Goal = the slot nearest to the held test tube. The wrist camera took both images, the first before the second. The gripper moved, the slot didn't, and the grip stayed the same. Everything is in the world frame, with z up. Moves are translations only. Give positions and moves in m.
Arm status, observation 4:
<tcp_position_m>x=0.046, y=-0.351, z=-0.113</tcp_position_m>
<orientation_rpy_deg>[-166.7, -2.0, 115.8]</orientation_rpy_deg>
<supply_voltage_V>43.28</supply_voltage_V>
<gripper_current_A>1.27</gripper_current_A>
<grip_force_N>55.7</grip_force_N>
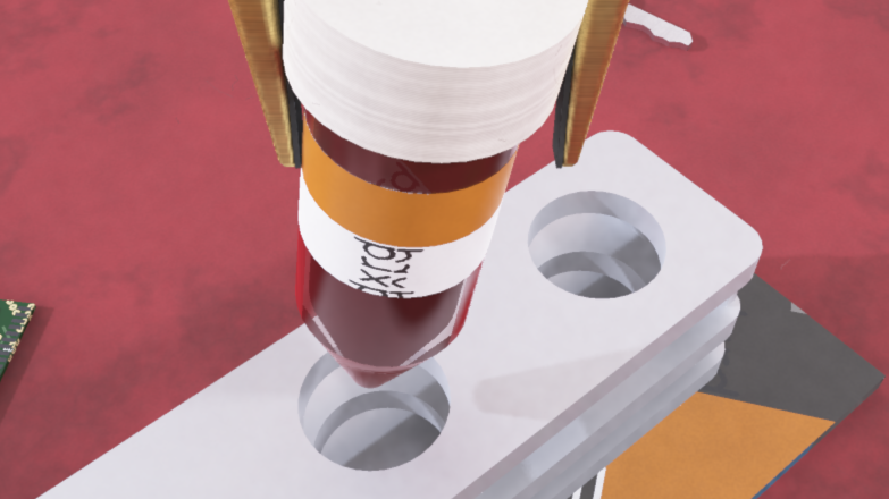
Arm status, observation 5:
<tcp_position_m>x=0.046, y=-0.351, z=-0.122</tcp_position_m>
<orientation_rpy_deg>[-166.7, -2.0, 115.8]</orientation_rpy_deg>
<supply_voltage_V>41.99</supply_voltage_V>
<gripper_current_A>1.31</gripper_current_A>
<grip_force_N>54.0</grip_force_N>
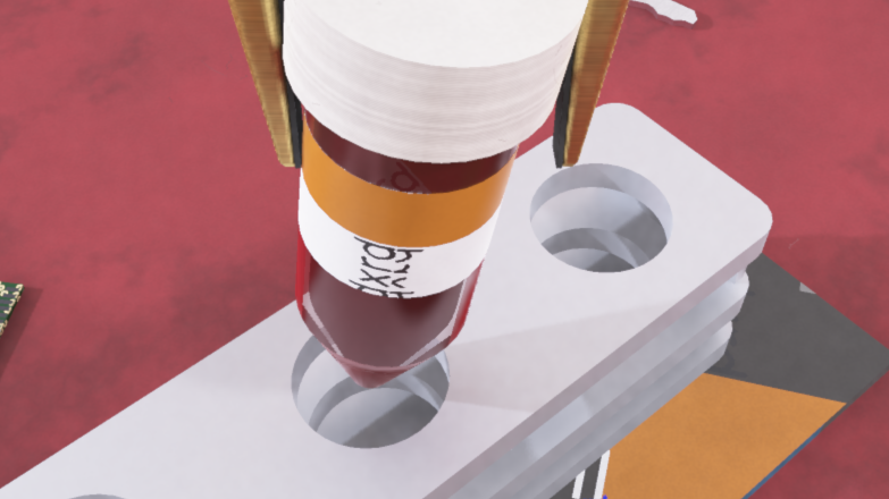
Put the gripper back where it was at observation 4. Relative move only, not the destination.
x=0.000, y=0.000, z=0.009
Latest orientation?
[-166.7, -2.0, 115.8]
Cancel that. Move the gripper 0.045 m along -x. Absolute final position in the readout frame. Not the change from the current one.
x=0.001, y=-0.351, z=-0.122
